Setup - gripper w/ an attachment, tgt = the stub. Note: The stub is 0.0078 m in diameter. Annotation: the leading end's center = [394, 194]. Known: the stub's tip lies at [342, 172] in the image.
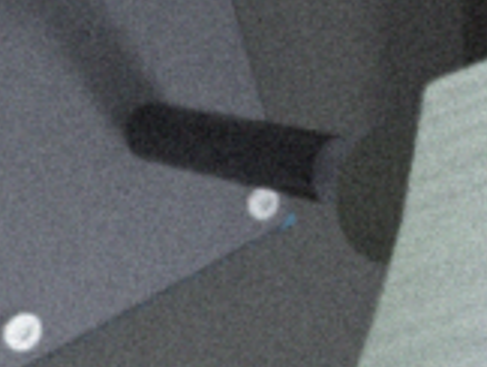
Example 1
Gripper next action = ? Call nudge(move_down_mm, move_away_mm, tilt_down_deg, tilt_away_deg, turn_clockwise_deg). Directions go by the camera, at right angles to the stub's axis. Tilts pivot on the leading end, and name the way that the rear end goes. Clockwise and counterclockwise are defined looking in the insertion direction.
nudge(-1.1, 1.0, 4, 6, 0)
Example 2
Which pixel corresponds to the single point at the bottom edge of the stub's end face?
[333, 207]
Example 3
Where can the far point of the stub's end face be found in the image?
[369, 178]
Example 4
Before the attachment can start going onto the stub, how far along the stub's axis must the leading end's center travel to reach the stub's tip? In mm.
10.6 mm
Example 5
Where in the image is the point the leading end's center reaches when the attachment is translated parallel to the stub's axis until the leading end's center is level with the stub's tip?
[332, 180]
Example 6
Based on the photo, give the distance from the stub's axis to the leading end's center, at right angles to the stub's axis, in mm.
1.5
